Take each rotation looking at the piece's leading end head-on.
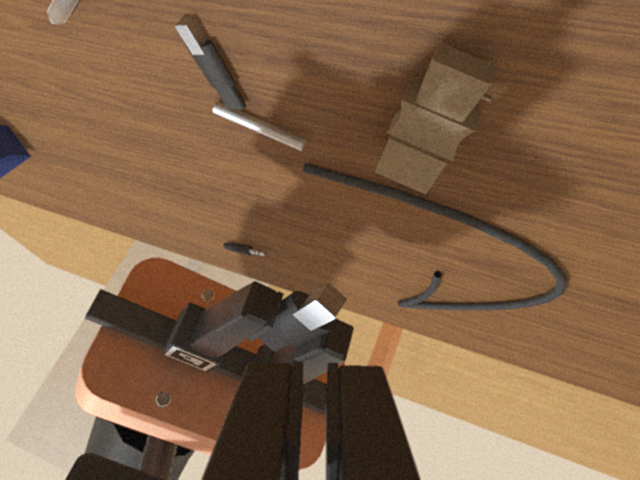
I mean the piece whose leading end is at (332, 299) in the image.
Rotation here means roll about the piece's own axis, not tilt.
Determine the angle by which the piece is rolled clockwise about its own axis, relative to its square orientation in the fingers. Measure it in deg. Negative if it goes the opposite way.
18

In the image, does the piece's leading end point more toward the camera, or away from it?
Toward
